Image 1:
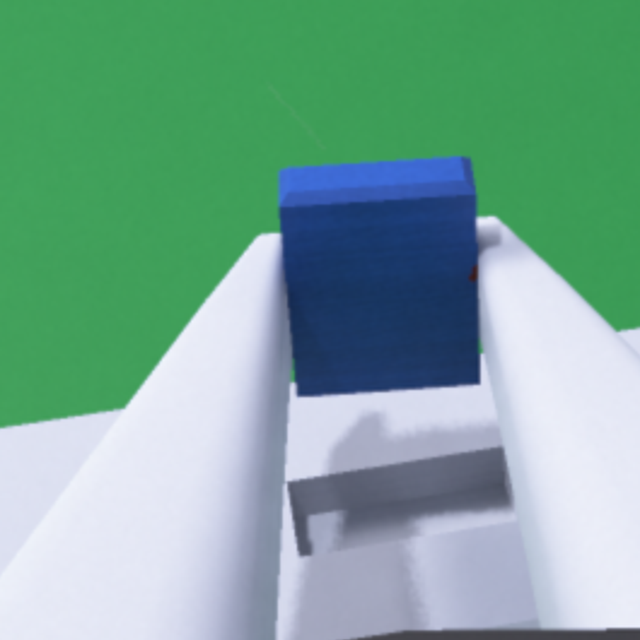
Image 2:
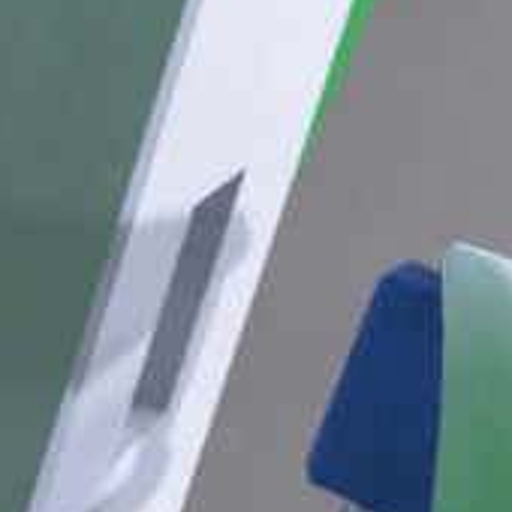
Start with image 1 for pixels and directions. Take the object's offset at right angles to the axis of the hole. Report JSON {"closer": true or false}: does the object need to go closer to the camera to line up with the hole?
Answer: {"closer": true}
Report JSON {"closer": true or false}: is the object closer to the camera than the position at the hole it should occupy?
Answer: {"closer": false}
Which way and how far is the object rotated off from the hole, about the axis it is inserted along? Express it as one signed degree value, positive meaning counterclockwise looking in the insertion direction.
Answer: -7°
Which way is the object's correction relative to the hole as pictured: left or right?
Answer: Right
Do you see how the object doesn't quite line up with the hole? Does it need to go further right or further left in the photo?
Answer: It needs to go further right.
